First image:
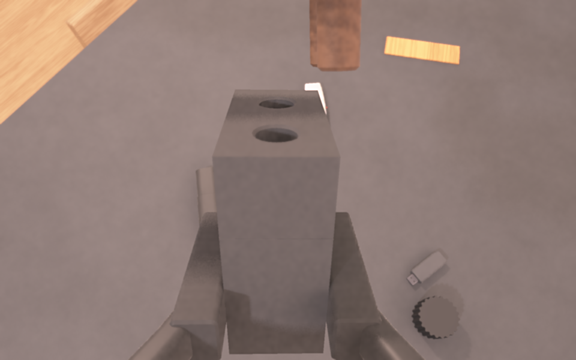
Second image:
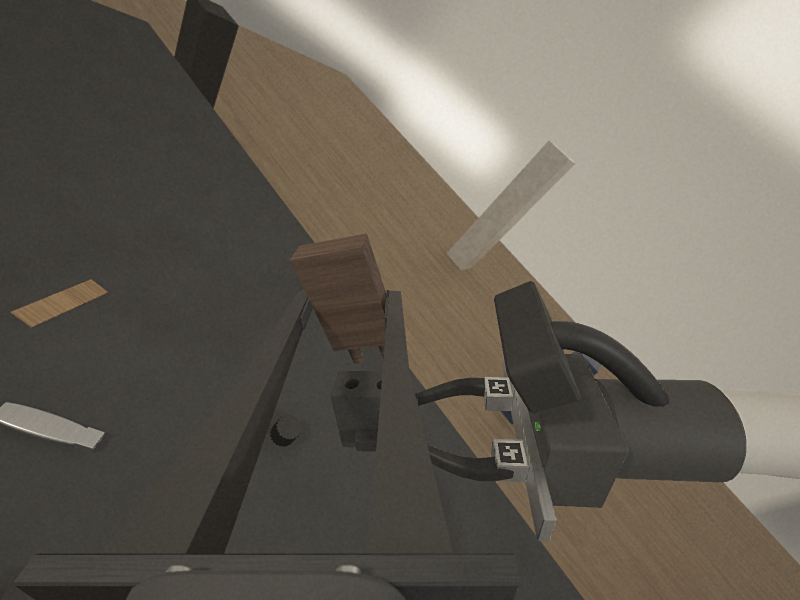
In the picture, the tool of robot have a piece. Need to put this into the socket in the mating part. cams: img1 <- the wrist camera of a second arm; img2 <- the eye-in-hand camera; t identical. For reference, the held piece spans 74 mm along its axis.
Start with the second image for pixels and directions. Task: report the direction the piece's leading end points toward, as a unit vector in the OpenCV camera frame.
[0.23, 0.79, 0.57]
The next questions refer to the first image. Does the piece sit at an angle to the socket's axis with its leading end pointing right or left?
Right
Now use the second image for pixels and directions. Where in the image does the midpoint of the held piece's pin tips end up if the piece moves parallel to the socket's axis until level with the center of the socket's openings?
[375, 371]
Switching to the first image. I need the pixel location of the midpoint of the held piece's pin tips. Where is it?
[331, 68]
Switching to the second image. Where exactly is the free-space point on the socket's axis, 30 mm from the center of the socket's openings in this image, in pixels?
[361, 343]
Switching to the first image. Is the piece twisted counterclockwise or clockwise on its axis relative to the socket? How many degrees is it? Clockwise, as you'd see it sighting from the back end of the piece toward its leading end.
Clockwise, 1 degree
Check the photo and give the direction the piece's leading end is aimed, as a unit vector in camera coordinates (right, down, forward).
[0.03, 0.95, 0.31]
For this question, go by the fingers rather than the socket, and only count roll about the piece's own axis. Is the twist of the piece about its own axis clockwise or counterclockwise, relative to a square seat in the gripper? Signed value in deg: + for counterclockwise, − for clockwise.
-5
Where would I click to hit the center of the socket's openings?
[276, 116]
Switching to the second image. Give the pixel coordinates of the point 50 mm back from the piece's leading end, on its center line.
[345, 288]
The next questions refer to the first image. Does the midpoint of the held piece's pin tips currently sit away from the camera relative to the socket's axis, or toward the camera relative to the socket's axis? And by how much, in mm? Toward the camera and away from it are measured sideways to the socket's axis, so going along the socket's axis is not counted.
Toward, 2.5 mm
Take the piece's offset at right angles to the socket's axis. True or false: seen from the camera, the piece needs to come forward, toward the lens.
False
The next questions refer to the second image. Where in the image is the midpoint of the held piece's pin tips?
[373, 358]
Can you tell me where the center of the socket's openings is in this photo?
[367, 383]
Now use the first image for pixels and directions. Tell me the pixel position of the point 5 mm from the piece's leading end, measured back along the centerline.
[331, 38]
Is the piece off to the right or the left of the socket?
It's off to the right.
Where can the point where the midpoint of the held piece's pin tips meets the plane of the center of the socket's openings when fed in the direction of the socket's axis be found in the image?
[328, 121]
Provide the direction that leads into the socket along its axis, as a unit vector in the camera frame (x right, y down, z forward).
[-0.01, 0.88, 0.48]
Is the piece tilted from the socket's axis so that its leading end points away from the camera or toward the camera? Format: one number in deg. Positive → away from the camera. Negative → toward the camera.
-10
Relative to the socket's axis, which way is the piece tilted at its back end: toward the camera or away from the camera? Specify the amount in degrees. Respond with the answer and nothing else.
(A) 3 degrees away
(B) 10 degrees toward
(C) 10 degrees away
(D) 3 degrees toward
C
